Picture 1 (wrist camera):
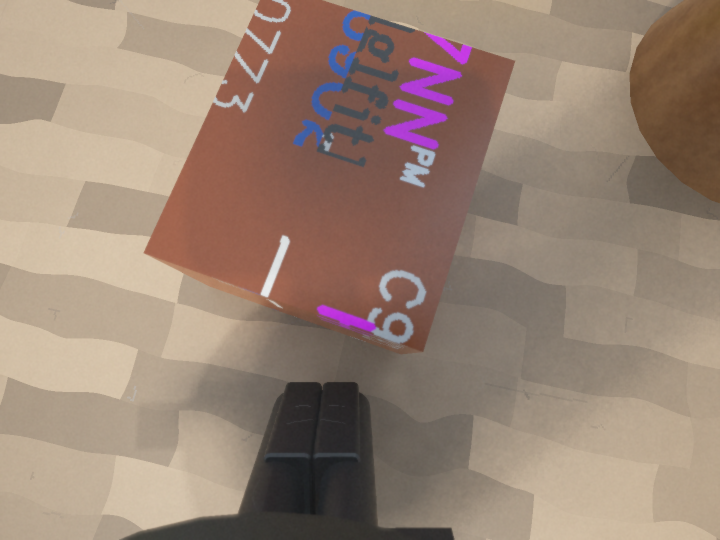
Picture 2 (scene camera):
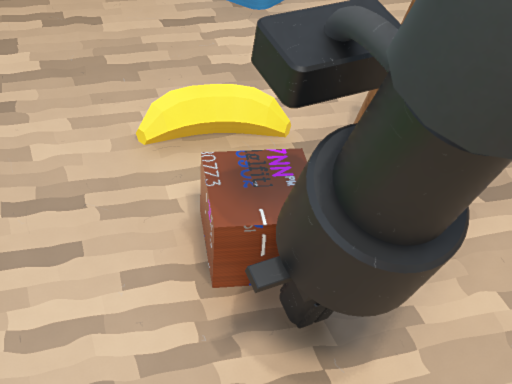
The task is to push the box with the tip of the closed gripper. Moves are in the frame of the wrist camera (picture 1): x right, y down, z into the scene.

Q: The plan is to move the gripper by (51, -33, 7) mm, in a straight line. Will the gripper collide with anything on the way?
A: Yes

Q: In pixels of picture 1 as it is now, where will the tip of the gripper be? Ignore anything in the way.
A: (501, 298)
